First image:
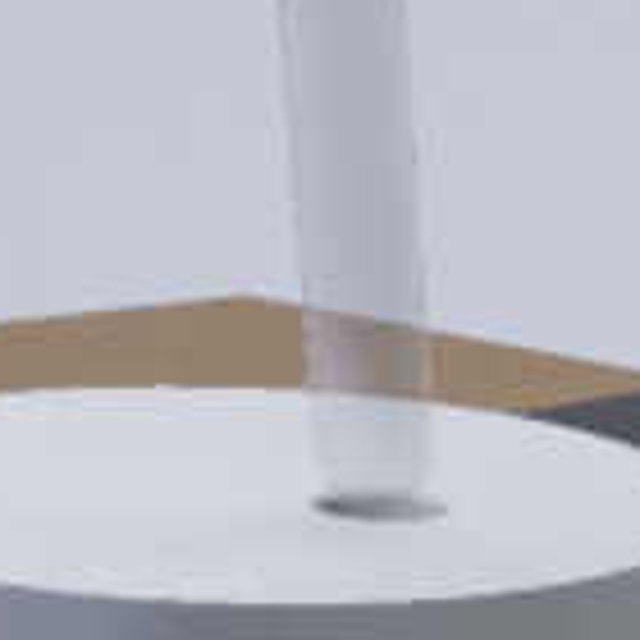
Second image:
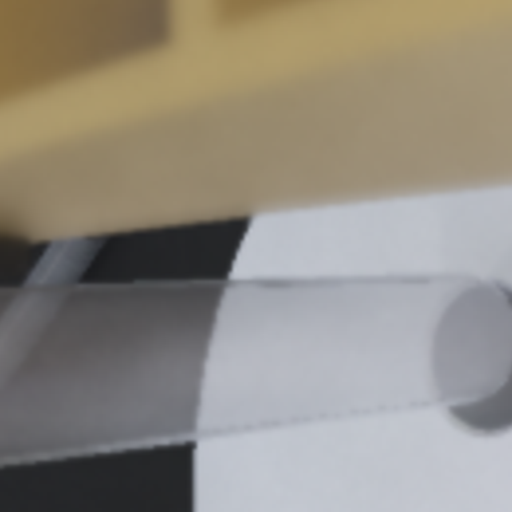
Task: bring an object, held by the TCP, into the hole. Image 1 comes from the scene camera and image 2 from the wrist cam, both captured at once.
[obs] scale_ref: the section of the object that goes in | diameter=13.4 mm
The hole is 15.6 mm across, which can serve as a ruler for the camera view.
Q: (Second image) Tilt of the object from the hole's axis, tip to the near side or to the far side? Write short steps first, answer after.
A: If it were straight, the object would be seen about 36° from end-on
It's seen about 31° from end-on
Its rear end leans 36 - 31 = 5° to the near side, so its tip points to the far side
So: far side

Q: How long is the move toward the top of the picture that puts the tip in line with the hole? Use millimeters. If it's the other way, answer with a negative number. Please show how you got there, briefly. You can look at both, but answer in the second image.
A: Tip at [490, 335], hole at [482, 357]
Gap along the axis ≈ 0.3 mm
Pushed straight in, it lands at [491, 335]
Its miss has a component of 22.0 px toward the top of the picture
Scale that way ≈ 9.46 px/mm
Offset = 22.0 / 9.46 = 2.3 mm
So: -2.3

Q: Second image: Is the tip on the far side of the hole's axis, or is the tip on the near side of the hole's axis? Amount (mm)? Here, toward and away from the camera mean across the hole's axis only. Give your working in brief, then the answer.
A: The second image: tip at [490, 335], hole at [482, 357]
The first image: tip at [378, 506], hole at [380, 504]
Let g be the gap along the axis, d the offset away from the second image's camera, and s the offset downward in the second image
s ≈ -2.3 mm
In the second image it looks -0.9 mm out along the axis: 0.59 g + 0.81 d + 0.01 s = -0.9
In the first image it looks -0.3 mm out along the axis: 0.97 g + 0.09 d + 0.2 s = -0.3
Solving: g = 0.3 mm, d = -1.3 mm
So: near side, 1.3 mm

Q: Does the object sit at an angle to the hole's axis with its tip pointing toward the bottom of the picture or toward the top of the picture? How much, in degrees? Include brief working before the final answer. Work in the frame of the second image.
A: Tip at [490, 335]
50 mm back along its center line: [184, 361]
If it were straight, that would be at [148, 339]
The difference has a component of 22.2 px toward the bottom of the picture
At about 11.81 px/mm, that's 22.2 / 11.81 = 1.9 mm
Its rear end leans asin(1.9 / 50) = 2° that way, so its tip points toward the top of the picture
So: up, 2 deg

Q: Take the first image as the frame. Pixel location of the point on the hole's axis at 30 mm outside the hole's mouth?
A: [386, 234]

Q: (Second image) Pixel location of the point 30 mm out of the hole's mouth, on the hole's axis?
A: [297, 362]

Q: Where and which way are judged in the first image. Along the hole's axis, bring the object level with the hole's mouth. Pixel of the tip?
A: [378, 509]
